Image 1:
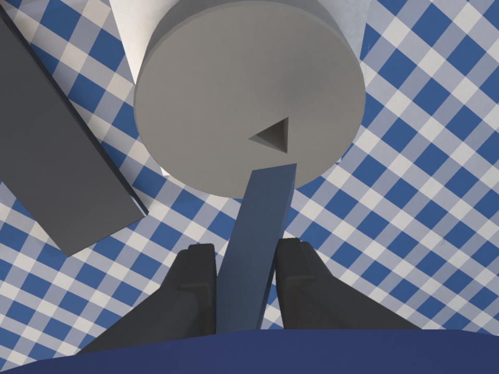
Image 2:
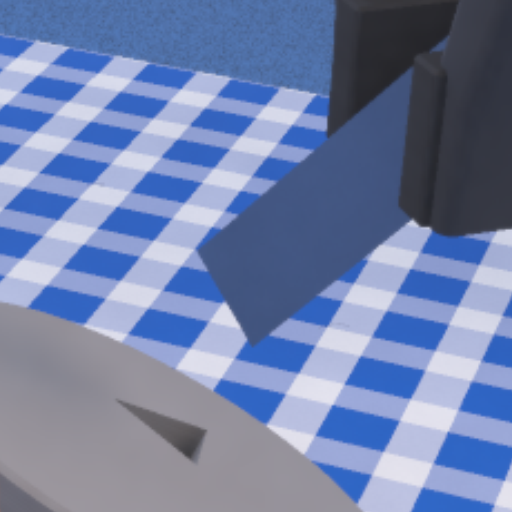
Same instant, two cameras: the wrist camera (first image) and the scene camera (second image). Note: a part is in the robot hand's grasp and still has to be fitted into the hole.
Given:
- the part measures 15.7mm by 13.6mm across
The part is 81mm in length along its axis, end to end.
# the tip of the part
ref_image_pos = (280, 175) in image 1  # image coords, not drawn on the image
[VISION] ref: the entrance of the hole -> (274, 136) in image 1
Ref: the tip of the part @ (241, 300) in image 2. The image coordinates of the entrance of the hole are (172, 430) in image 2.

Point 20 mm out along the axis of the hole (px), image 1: (281, 176)
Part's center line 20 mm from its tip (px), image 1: (265, 232)
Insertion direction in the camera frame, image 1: [-0.06, -0.71, 0.70]
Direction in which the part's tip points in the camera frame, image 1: [0.26, -0.81, 0.52]
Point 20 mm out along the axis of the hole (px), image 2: (244, 307)
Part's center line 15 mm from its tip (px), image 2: (325, 231)
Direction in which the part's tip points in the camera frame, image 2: [-0.64, 0.50, 0.58]
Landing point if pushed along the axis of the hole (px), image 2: (166, 429)
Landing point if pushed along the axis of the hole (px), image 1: (273, 134)
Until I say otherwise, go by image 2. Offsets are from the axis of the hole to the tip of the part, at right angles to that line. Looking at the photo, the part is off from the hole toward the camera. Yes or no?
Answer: Yes
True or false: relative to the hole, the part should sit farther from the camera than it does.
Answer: True
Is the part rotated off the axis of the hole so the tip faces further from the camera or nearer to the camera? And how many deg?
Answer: 11° further
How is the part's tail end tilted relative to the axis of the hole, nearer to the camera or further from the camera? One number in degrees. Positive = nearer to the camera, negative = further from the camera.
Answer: +11
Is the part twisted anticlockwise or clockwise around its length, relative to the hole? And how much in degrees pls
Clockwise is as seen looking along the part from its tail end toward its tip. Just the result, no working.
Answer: 1° clockwise
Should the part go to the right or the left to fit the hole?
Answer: It should go to the right.
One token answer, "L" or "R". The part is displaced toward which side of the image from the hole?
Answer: L
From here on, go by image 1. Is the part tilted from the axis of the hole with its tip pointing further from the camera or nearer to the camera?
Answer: Nearer
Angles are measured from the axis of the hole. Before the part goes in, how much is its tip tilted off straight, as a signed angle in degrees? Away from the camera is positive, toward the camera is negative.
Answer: -8°
